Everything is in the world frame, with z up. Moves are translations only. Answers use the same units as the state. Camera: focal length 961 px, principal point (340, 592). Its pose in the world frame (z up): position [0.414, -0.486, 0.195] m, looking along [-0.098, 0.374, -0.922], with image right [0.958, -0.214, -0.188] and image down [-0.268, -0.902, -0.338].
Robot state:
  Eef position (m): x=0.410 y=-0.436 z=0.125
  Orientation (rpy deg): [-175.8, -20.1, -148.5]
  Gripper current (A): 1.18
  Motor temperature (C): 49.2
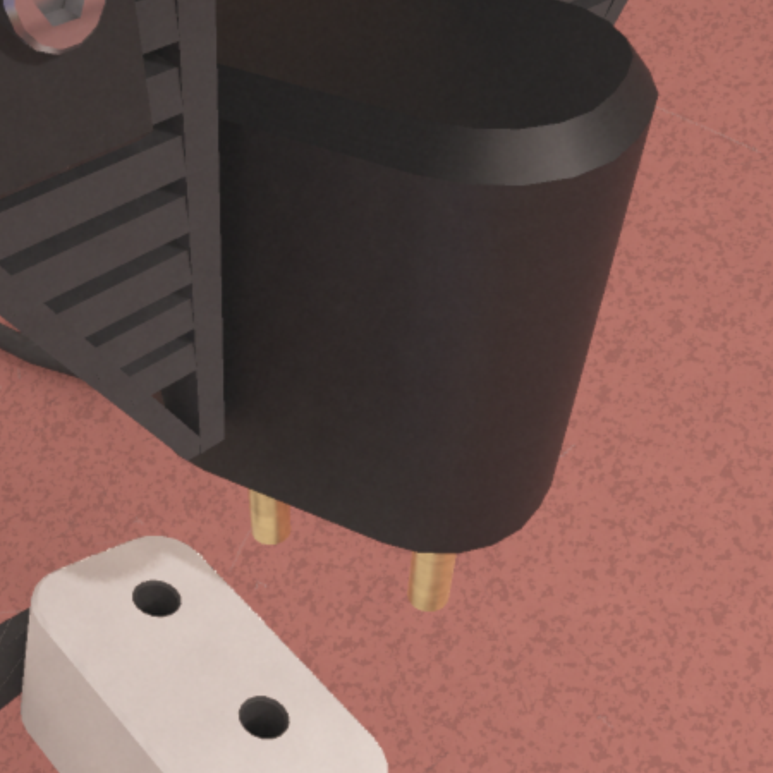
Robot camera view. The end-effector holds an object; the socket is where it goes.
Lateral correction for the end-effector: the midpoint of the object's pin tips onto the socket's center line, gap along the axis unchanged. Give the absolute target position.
x=0.399 y=-0.438 z=0.133
